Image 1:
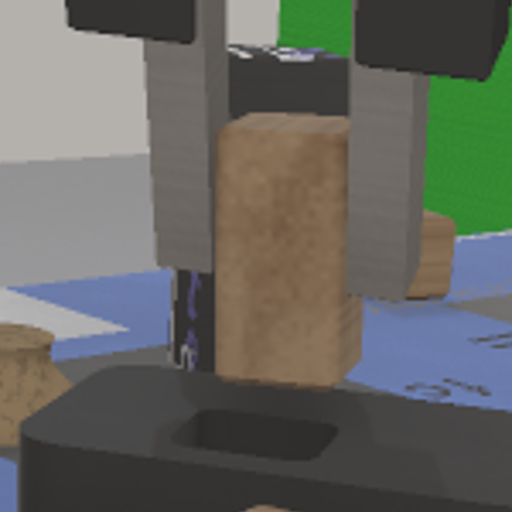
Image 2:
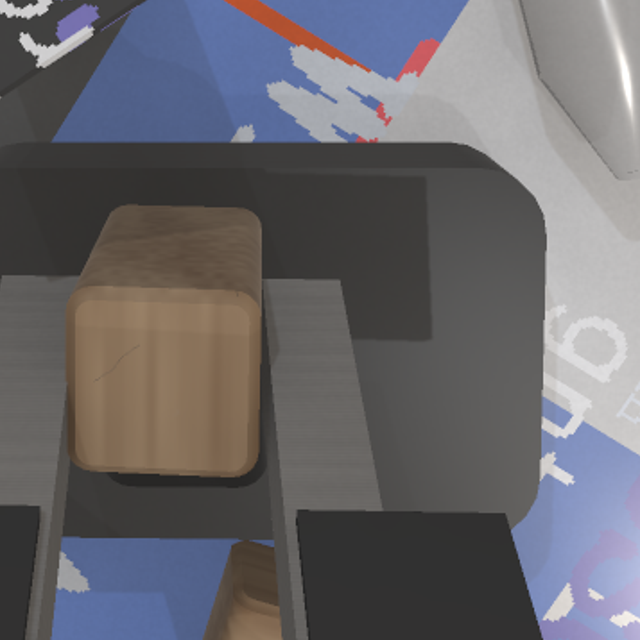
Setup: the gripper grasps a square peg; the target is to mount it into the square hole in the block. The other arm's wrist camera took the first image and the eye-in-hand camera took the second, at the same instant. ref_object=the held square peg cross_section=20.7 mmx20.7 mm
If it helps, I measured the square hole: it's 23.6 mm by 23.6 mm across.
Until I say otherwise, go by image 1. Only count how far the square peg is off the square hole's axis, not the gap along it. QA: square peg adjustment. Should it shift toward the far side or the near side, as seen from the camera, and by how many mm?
Near side, 19 mm
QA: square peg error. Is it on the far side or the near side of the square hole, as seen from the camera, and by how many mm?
Far side, 19 mm
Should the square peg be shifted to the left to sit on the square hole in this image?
Yes
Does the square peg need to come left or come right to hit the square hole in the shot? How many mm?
Left, 5 mm
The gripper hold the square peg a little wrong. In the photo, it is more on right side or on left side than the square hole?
Right side
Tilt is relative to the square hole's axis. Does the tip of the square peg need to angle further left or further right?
Further left
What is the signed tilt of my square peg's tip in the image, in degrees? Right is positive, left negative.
3°
